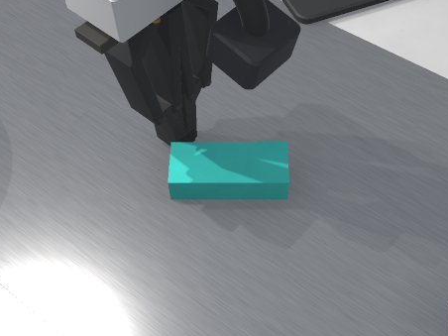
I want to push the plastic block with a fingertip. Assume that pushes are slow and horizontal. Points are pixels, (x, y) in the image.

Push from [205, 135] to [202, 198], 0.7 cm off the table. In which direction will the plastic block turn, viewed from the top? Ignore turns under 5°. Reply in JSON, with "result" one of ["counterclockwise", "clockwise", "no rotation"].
{"result": "counterclockwise"}
